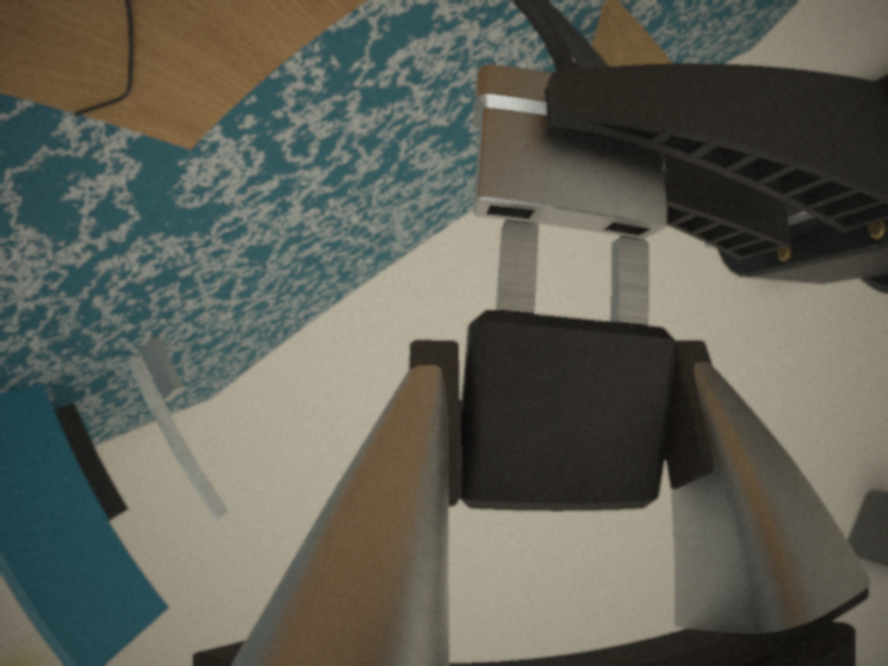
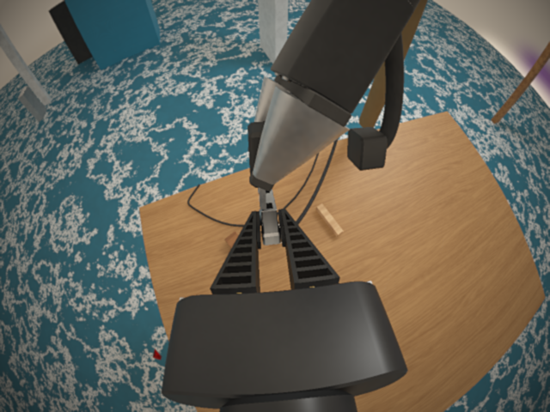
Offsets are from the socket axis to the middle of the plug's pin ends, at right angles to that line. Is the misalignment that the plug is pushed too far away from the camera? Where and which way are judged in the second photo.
No

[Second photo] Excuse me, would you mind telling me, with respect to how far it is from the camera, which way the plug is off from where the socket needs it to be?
Too near the camera

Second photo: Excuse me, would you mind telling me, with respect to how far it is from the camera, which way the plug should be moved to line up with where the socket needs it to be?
Farther from the camera

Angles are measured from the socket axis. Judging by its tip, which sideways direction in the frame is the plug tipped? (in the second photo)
Left

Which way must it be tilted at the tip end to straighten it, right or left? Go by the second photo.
right

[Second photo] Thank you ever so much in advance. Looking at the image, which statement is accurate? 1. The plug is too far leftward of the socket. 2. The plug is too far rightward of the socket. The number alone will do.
1
